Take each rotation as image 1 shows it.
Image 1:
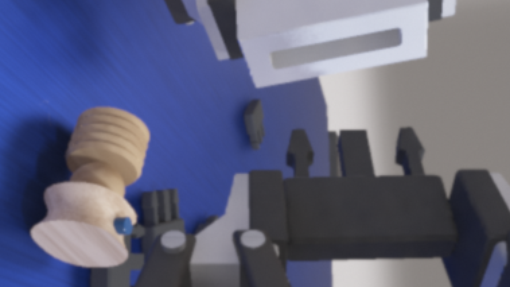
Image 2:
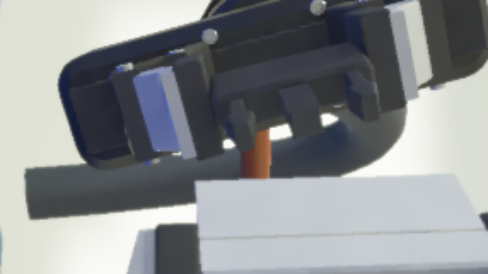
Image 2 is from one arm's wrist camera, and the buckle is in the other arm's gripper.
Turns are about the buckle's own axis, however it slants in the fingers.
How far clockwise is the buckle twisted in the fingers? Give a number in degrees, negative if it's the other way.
-2
